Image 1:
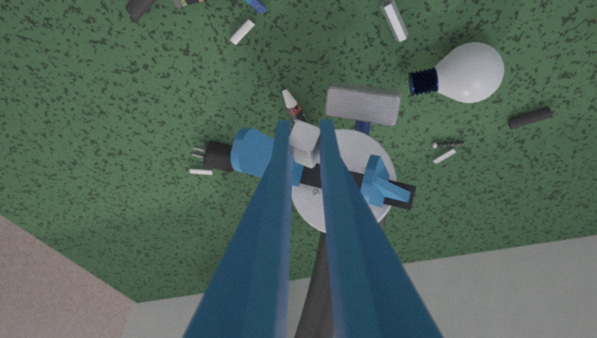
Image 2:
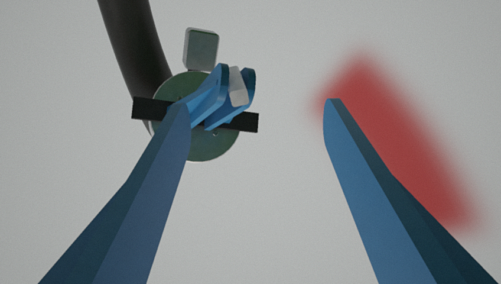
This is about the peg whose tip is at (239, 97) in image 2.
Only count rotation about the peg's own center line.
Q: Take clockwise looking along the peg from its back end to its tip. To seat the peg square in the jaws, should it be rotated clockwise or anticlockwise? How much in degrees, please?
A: 23.7° anticlockwise
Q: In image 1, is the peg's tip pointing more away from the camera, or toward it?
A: away
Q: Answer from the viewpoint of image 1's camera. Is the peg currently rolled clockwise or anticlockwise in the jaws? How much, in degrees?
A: 23.7° clockwise
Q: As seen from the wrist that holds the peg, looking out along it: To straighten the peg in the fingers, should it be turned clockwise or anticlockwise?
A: anticlockwise
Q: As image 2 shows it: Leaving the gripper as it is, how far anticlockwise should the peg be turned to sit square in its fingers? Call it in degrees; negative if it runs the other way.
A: -23.7
